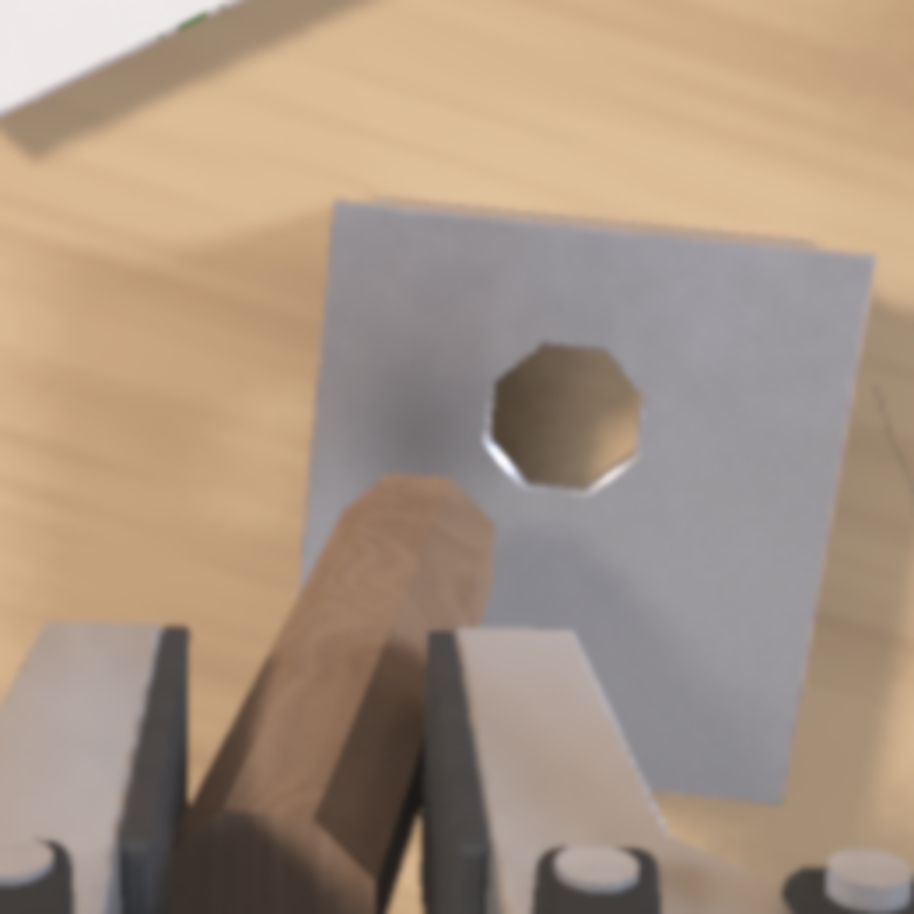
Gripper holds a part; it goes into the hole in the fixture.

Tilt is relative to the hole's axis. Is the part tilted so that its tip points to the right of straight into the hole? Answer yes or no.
yes

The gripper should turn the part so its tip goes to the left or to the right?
So the tip goes to the left.

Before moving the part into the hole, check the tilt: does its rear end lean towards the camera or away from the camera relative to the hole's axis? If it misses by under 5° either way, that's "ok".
ok

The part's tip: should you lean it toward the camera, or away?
away

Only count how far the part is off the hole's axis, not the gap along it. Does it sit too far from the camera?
Yes.

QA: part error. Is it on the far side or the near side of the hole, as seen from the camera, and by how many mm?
Far side, 7.4 mm
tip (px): (417, 547)
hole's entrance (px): (565, 419)
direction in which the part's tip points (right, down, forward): [0.18, -0.35, 0.92]
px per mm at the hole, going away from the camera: 9.7
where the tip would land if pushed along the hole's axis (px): (421, 495)
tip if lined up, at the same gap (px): (572, 466)
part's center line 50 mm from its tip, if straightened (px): (402, 788)
